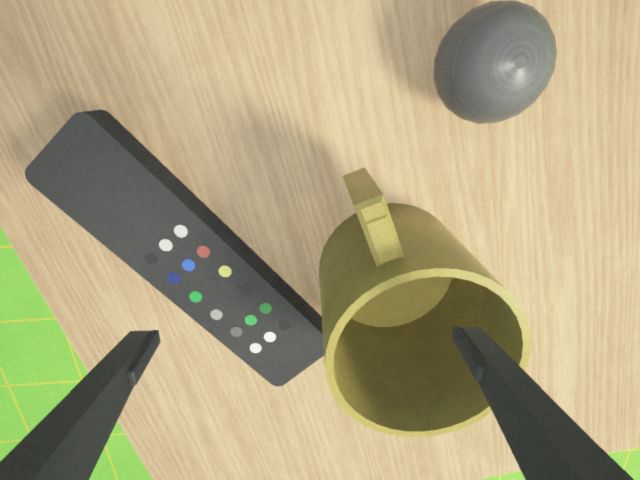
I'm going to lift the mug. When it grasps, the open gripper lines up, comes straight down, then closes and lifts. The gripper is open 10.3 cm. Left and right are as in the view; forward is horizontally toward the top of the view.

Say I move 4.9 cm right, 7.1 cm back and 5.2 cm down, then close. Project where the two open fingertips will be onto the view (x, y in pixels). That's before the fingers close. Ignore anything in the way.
[304, 385] and [491, 382]

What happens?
It slips out as the fingers close.
